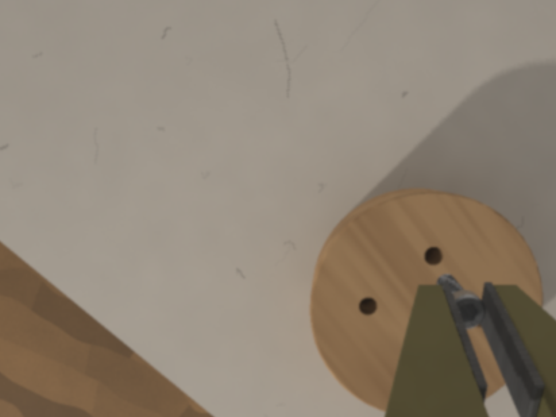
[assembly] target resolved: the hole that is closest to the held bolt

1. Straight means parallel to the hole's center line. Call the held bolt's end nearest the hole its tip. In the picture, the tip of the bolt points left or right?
right
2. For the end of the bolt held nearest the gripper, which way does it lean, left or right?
left
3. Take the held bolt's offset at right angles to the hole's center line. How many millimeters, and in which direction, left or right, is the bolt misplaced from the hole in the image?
0.9 mm, left
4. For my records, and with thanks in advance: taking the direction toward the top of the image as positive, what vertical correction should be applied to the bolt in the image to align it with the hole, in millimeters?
+3.5 mm
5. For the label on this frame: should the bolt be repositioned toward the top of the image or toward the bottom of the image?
Top
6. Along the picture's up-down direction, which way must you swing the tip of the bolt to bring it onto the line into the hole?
Downward
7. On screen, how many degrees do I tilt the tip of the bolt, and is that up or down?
2°, down
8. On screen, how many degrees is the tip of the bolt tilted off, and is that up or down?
2°, up
